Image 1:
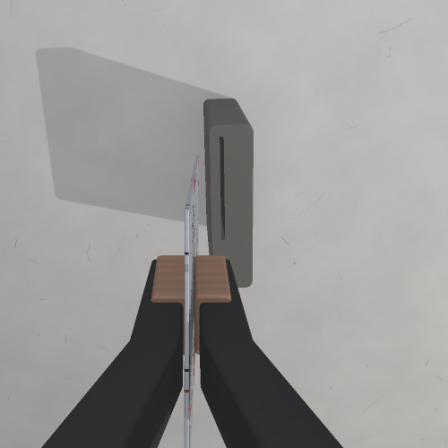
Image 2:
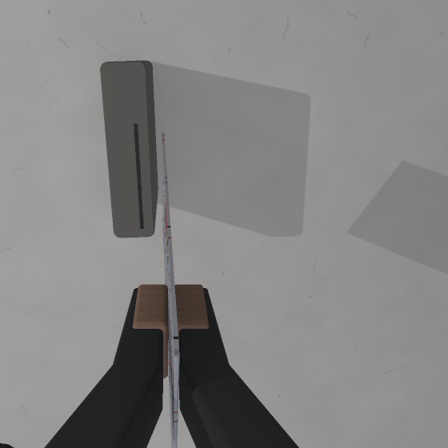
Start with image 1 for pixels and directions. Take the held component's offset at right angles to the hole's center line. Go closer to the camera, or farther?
Closer.
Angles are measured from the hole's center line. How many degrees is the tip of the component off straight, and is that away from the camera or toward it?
15°, away from the camera
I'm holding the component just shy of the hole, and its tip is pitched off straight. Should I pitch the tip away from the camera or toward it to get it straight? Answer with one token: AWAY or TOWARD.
TOWARD
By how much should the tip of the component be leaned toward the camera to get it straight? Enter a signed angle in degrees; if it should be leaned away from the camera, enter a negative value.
15°
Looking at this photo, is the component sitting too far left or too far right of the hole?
It's sitting too far left.
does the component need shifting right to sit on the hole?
yes
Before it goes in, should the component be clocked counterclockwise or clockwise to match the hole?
counterclockwise
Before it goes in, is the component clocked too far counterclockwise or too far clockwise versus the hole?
clockwise
